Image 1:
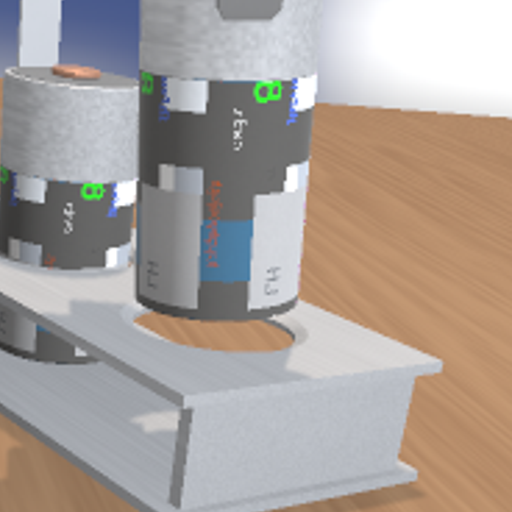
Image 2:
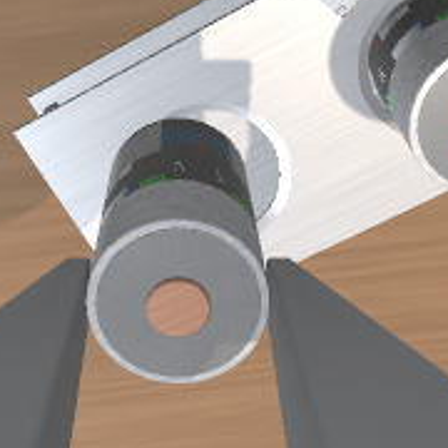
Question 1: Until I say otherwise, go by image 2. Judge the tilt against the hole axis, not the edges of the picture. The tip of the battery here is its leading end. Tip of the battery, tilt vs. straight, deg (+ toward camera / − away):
-5°
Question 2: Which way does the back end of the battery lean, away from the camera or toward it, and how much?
Toward the camera, 5 degrees.
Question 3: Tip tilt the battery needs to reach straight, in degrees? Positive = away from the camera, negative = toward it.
-5°
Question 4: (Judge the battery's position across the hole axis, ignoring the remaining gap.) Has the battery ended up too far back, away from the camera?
No
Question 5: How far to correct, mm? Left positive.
-6.3 mm
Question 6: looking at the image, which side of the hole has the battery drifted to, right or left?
left
